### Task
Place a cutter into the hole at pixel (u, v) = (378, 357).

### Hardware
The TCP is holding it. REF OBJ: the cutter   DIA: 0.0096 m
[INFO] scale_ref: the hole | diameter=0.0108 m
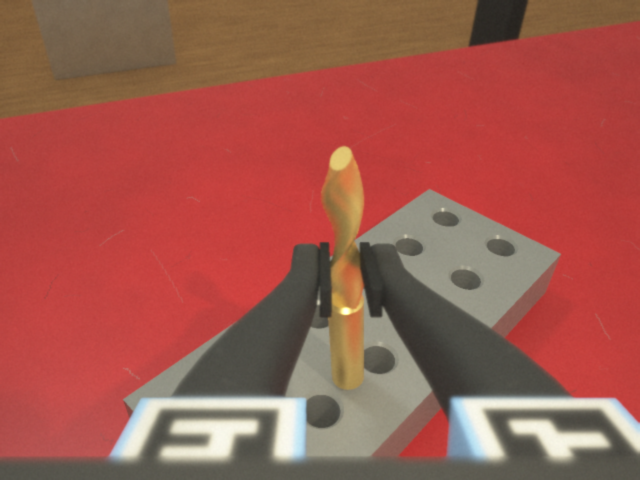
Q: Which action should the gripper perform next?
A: Tilt the cutter's upper end 5° to the right, pivoting on its lower end. Shift the cutter 8.2 mm to the right and 10.0 mm away from the viewer. Then push it straight in.
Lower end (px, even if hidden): (347, 377)
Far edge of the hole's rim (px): (379, 344)
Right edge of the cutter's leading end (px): (360, 379)
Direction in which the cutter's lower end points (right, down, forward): [0.05, 0.77, 0.64]
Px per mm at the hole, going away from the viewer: 2.6
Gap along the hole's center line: 1.0 mm
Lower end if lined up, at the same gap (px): (378, 355)
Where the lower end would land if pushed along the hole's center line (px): (347, 380)
